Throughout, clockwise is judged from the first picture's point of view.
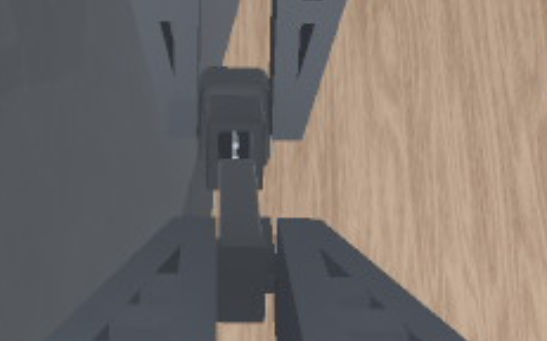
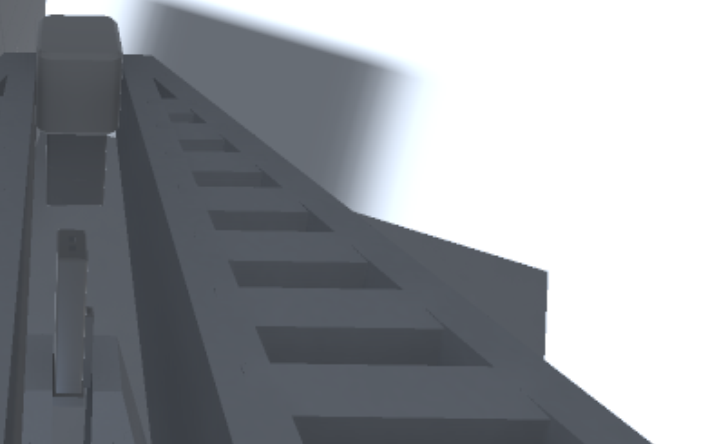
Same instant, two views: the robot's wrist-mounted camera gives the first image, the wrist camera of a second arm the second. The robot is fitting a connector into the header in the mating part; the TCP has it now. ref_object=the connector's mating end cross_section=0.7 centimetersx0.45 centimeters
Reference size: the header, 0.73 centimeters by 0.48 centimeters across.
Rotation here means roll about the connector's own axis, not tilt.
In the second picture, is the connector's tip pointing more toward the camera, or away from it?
Toward
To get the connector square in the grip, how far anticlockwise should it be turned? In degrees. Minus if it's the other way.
0
